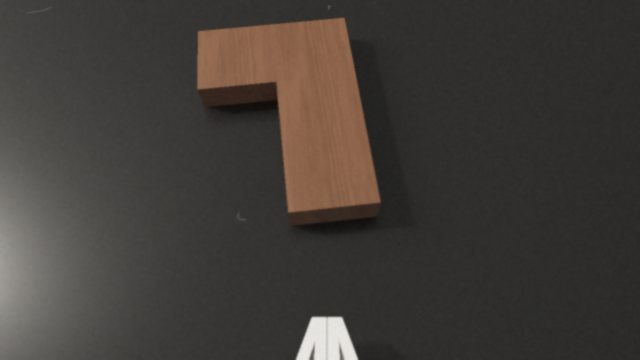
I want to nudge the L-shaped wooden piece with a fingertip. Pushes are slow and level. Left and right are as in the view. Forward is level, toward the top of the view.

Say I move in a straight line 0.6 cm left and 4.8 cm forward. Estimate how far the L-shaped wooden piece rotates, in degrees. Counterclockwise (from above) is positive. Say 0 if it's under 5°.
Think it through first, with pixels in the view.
The push goes from (326, 342) to (305, 187).
In the view, it goes mostly up.
The center of mass is at (297, 99).
The push's line passes through the center of mass.
Pushing up, through the center of mass, slides it with almost no turn.
Answer: 0

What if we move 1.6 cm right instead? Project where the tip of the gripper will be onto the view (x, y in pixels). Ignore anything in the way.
(385, 342)

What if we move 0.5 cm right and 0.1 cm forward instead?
(344, 337)

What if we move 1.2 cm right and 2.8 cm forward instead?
(365, 244)
